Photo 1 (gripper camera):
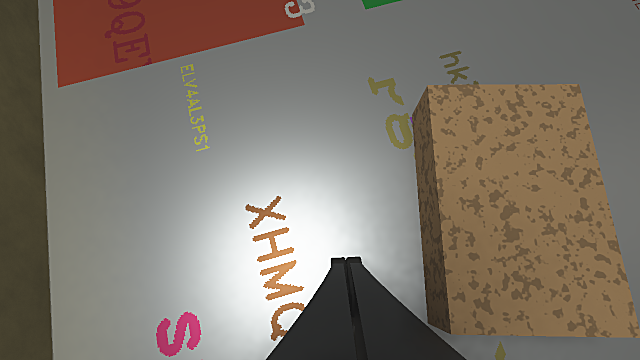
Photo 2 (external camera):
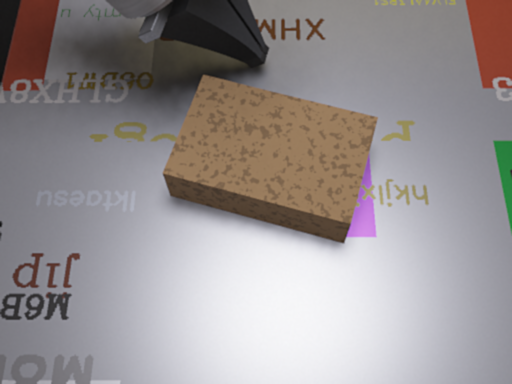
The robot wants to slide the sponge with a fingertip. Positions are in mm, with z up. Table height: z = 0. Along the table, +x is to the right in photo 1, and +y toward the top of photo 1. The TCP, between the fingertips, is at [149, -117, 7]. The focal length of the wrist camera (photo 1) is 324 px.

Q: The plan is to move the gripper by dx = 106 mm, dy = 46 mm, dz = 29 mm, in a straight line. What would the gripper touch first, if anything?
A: The sponge

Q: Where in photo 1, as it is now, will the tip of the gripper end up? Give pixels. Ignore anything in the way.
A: [631, 137]
